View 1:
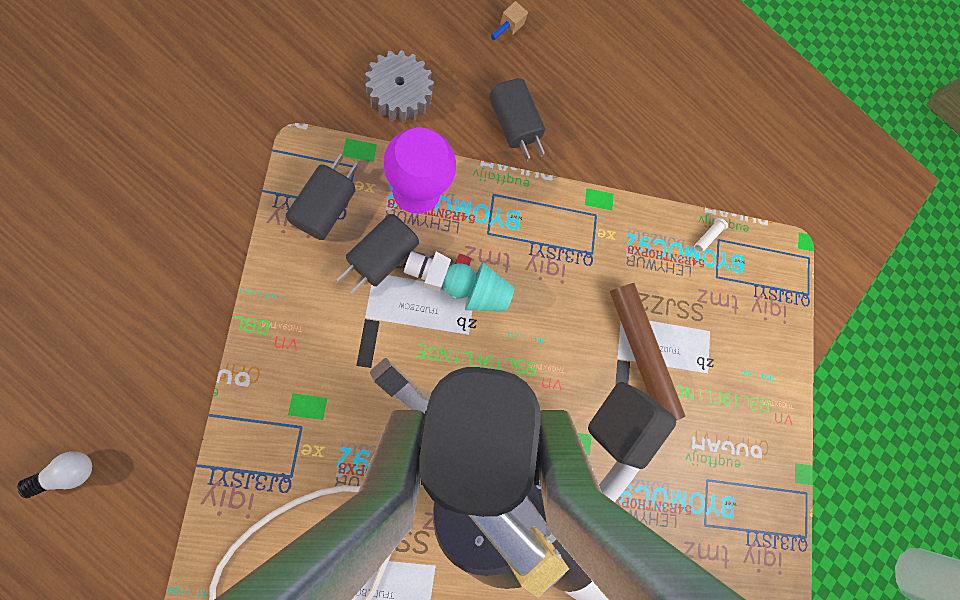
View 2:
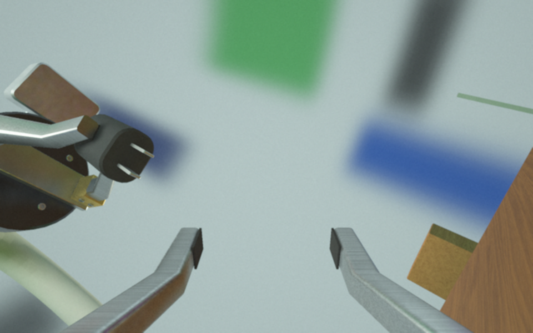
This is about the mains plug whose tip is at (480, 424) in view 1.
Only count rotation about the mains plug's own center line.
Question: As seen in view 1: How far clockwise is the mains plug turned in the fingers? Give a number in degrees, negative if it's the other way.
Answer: 8

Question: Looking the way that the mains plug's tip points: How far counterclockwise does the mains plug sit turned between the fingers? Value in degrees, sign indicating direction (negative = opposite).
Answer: -8

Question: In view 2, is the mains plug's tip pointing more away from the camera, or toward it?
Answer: Toward

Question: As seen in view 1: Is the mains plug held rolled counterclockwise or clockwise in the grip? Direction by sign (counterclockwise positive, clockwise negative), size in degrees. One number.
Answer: -8
